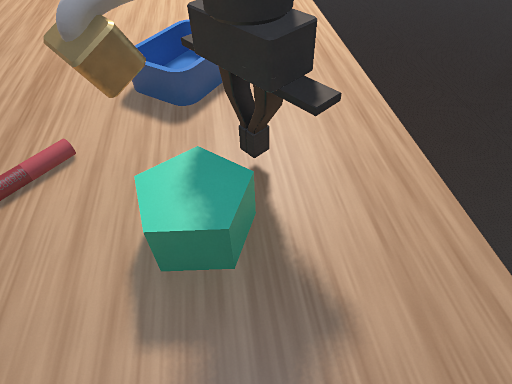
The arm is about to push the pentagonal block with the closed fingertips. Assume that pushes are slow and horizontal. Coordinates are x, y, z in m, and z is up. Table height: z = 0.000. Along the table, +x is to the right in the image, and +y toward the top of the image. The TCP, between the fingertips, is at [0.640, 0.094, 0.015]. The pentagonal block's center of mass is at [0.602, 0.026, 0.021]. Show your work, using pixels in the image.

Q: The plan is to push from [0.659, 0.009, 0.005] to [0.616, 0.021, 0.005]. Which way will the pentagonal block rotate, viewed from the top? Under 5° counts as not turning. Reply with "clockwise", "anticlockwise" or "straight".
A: Center of mass: [197, 209]
Path: [284, 244] to [220, 229]
The line of the push goes through the center of mass.
That leaves almost no lever to turn it.
Answer: straight
